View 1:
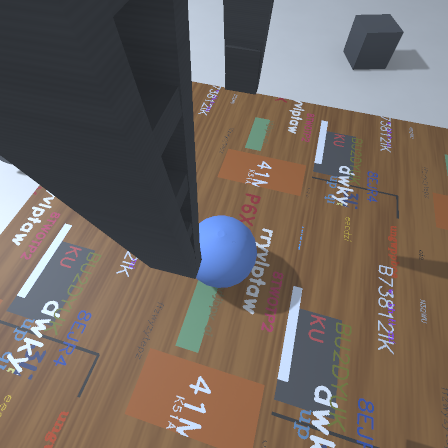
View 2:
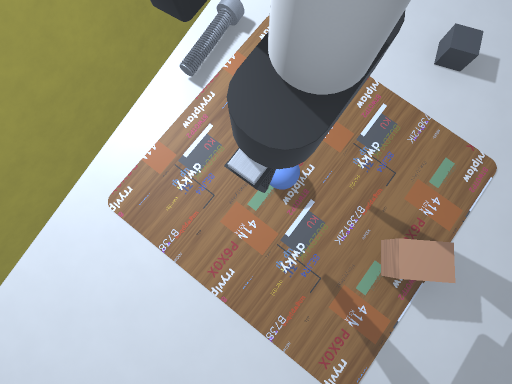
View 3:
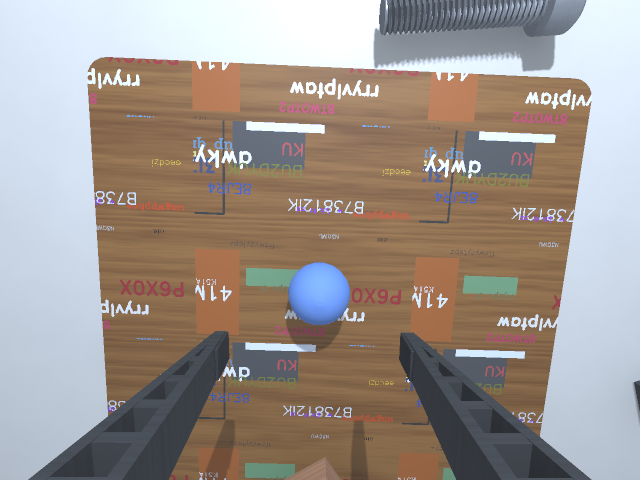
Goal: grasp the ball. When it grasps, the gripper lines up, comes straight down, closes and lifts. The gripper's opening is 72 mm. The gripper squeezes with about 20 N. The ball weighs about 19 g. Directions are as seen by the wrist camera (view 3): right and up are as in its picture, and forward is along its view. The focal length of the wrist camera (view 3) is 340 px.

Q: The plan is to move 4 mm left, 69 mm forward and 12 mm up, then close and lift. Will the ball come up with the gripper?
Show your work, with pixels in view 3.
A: Open fingertips: [251, 291] and [366, 292]
Their height above the table: 24 mm
Way in: clear.
The fingers overlap it by 16 mm from their tips.
Width at the pads: 37 mm
Once gripped, the pads press on it about 10° from head-on.
Weight: about 19 g
Center of mass: [319, 293], 2 mm horizontally from the middle of where it's gripped
The pads can hold that.
Answer: Yes

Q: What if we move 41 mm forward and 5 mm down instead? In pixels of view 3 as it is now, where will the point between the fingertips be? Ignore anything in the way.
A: [316, 332]

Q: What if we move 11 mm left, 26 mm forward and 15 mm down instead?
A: [293, 359]
